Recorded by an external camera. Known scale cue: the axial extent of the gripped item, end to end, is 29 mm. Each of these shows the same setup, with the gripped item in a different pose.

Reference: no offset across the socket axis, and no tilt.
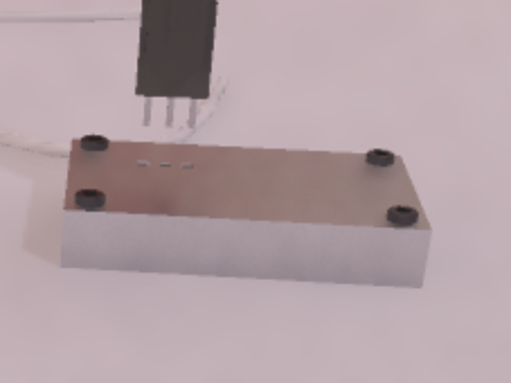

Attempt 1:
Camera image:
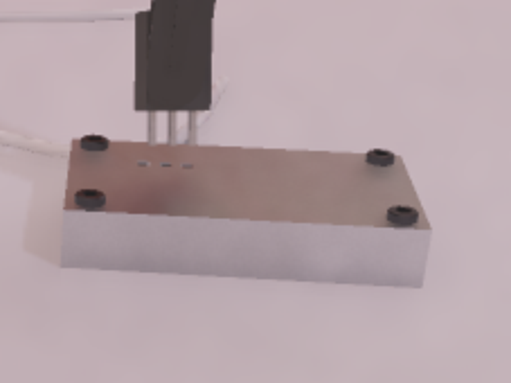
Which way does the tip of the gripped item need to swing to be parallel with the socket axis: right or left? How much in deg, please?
4° left
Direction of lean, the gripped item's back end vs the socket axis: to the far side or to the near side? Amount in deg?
17° to the far side
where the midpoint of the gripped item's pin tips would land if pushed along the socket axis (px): [169, 167]

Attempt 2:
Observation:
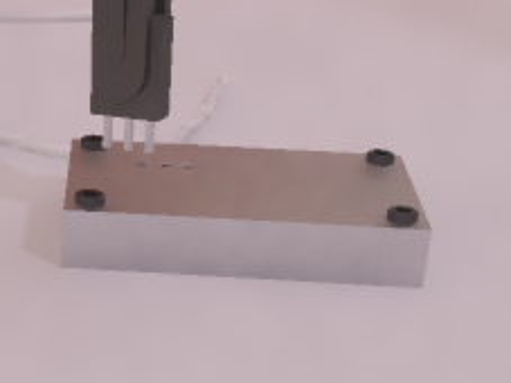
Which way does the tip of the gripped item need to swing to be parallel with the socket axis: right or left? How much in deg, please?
2° left
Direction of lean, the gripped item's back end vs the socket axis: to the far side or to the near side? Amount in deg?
4° to the far side
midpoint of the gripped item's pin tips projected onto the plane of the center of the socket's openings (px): [125, 180]

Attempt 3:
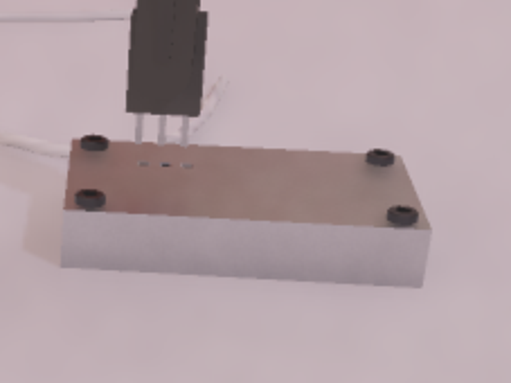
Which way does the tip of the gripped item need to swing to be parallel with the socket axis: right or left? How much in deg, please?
1° left
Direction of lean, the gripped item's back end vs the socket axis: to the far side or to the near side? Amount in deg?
0°
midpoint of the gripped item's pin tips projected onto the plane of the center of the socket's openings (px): [158, 176]

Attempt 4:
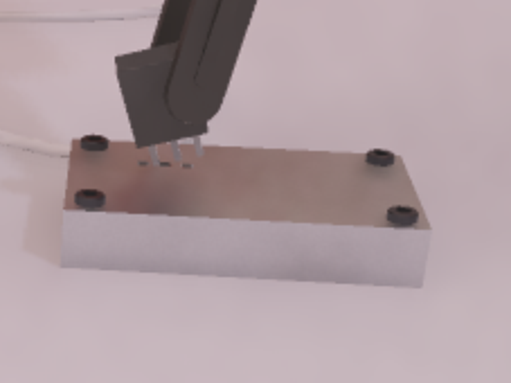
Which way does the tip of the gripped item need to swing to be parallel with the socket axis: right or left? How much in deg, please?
15° left
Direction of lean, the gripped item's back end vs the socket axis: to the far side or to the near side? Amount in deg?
22° to the near side
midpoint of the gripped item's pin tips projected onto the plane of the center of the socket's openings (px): [177, 167]

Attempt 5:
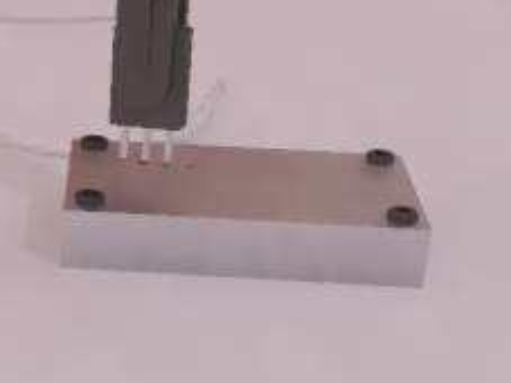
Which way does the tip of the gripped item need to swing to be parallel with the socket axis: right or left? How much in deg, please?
1° left
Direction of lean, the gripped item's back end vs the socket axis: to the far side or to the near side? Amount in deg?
6° to the far side
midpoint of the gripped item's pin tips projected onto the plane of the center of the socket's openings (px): [144, 175]

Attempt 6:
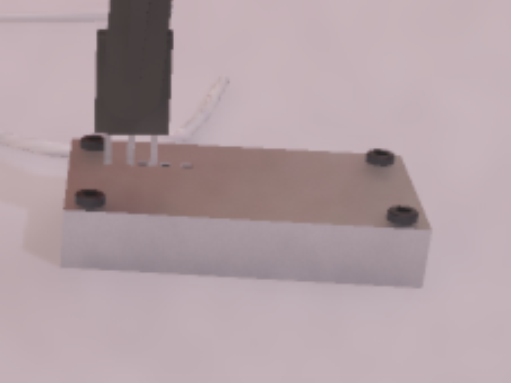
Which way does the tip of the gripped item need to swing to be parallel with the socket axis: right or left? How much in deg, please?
2° left
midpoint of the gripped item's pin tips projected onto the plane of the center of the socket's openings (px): [129, 180]

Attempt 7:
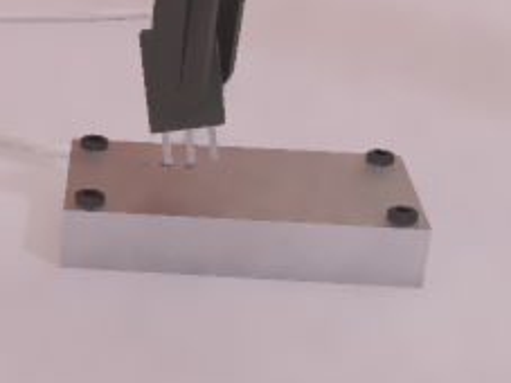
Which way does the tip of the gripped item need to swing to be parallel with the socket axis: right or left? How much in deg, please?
11° left
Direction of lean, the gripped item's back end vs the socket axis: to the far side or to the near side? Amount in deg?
7° to the far side
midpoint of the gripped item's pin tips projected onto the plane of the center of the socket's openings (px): [189, 185]
